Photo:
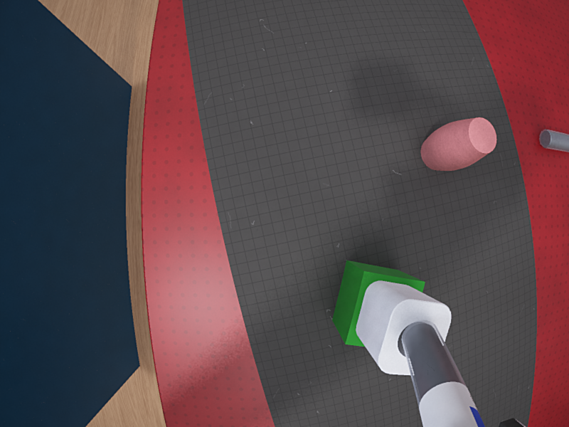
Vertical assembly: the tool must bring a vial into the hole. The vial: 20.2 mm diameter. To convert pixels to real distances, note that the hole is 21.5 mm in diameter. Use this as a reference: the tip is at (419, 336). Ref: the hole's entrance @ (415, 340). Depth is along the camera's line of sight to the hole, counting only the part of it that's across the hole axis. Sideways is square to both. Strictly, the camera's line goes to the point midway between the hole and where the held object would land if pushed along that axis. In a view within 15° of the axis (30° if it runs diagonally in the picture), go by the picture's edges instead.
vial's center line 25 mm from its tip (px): (429, 362)
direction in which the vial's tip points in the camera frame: [0.19, -0.13, 0.97]
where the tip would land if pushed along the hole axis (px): (416, 333)
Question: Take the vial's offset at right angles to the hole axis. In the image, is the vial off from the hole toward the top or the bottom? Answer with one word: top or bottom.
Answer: top
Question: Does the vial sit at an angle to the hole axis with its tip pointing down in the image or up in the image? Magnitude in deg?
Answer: 14° up
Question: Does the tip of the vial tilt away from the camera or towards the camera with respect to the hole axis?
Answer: away
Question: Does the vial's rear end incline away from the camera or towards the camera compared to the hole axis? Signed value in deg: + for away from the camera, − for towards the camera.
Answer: -4
